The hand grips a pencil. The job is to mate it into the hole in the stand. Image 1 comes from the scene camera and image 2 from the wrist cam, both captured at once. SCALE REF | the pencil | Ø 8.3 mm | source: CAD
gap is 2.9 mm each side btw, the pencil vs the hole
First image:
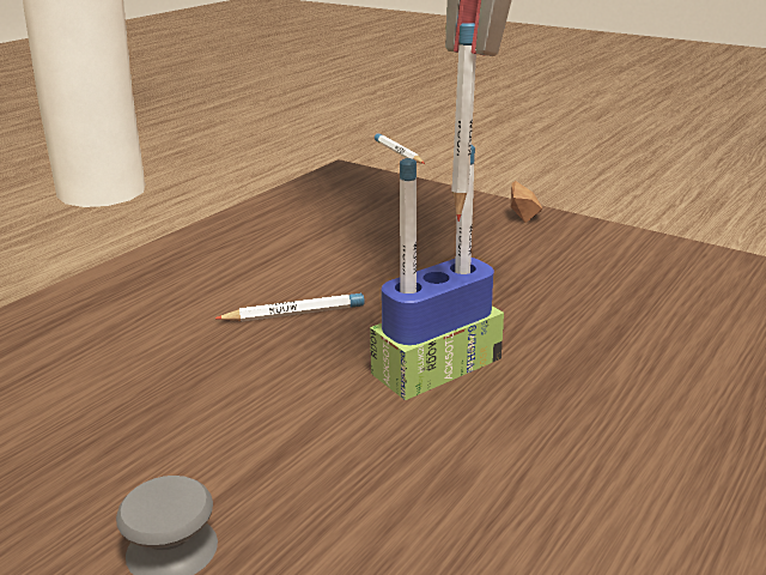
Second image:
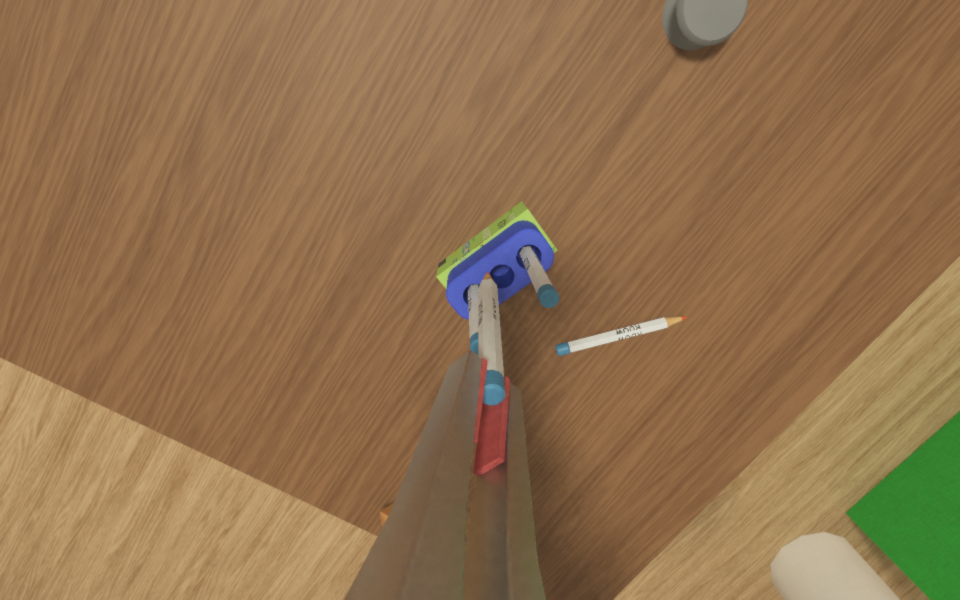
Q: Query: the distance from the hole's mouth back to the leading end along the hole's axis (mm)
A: 38.3 mm
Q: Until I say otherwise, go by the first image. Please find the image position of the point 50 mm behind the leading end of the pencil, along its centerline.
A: (463, 119)
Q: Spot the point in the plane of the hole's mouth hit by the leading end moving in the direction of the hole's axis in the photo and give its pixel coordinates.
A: (456, 289)
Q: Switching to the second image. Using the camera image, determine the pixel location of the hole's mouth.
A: (501, 276)
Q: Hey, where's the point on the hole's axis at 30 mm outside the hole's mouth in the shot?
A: (506, 294)
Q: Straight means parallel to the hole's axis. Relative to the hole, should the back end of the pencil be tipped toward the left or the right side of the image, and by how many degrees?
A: Toward the right side, 3 degrees
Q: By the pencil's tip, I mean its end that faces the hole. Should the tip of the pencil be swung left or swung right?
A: It should be swung left.
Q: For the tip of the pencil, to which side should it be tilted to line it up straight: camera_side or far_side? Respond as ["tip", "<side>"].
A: ["tip", "far_side"]
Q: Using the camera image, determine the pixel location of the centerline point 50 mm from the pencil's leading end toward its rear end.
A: (489, 325)
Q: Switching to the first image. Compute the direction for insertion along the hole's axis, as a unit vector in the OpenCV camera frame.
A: [0.01, 0.89, 0.46]
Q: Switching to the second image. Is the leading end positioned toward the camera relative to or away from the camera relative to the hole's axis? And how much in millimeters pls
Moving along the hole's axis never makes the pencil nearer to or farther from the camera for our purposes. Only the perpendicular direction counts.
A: Toward, 15.8 mm
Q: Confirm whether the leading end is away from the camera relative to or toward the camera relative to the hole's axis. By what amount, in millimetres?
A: Toward, 15.8 mm
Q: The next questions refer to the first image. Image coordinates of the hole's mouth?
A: (436, 277)
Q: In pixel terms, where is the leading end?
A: (458, 221)
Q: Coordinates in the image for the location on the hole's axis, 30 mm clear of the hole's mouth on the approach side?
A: (437, 225)
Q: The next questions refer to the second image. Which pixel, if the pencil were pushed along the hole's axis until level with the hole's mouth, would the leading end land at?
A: (483, 252)
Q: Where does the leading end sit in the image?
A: (487, 272)
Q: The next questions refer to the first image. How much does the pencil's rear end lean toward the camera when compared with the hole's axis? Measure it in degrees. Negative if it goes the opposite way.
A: -8
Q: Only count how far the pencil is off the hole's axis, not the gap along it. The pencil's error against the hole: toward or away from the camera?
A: Toward
